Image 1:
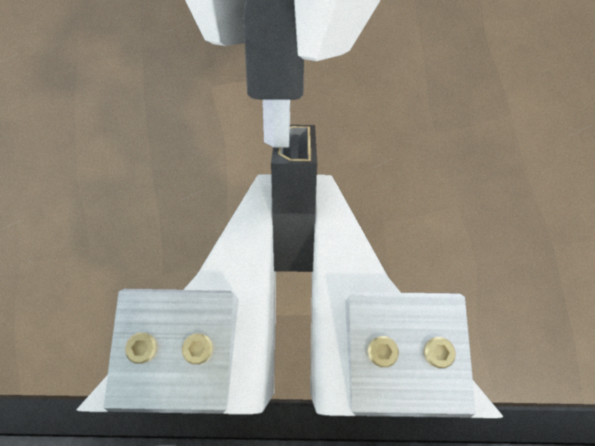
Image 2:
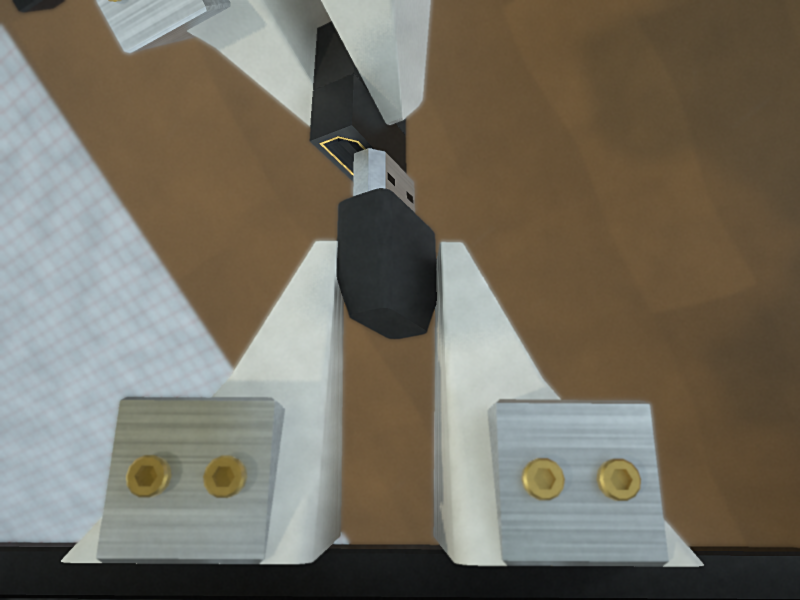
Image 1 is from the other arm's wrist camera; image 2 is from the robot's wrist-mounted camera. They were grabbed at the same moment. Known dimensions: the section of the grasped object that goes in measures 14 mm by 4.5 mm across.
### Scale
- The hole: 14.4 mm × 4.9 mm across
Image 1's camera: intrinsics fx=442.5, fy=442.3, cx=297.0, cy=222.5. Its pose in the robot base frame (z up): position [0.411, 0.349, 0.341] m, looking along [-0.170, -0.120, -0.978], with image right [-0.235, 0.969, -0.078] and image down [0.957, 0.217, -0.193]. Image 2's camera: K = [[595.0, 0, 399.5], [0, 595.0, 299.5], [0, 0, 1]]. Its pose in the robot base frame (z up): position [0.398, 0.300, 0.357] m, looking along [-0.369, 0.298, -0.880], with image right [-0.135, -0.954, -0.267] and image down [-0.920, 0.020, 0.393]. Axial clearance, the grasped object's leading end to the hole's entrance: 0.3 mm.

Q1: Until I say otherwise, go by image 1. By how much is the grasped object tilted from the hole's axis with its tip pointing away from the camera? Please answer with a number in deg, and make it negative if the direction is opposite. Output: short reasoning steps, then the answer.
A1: Tip at (277, 133)
20 mm back along its center line: (276, 18)
If it were straight, that would be at (275, 19)
The difference has a component of 0.5 px away from the camera
At about 1.1 px/mm, that's 0.5 / 1.1 = 0.5 mm
Its back end leans asin(0.5 / 20) = 1° that way, so its tip points towards the camera
Answer: -1
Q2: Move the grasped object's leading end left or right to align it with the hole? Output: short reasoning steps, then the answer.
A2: Tip at (277, 133), hole at (294, 142)
Gap along the axis ≈ 0.3 mm
Pushed straight in, it lands at (277, 134)
Its miss has a component of 17.2 px left
Scale that way ≈ 5.33 px/mm
Offset = 17.2 / 5.33 = 3.2 mm
Answer: Right
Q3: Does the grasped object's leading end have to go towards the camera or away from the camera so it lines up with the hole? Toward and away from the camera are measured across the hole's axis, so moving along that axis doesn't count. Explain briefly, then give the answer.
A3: Image 1: tip at (277, 133), hole at (294, 142)
Image 2: tip at (388, 170), hole at (360, 163)
Let g be the gap along the axis, d the offset away from image 1's camera, and s the offset to the right in image 1
s ≈ -3.2 mm
In image 1 it looks 1.7 mm out along the axis: 0.91 g + 0.4 d + 0.01 s = 1.7
In image 2 it looks 4.6 mm across the axis (right is positive): 0.58 d - 0.82 s = 4.6
Solving: g = 0.4 mm, d = 3.4 mm
Answer: Towards
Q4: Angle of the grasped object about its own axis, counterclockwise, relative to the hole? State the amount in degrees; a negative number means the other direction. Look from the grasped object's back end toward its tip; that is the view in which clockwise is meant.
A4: 1
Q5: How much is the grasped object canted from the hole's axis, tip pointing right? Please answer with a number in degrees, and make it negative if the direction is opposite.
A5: 0
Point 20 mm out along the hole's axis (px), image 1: (295, 25)
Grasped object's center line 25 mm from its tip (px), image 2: (389, 311)
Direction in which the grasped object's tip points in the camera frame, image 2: [-0.01, -0.93, 0.38]
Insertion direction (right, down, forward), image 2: [0.00, -0.92, 0.40]
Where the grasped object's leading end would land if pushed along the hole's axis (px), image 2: (388, 168)
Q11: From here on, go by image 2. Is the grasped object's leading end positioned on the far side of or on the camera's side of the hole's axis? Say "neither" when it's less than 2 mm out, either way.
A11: neither
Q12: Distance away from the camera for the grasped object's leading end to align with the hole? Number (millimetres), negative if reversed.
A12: -1.1
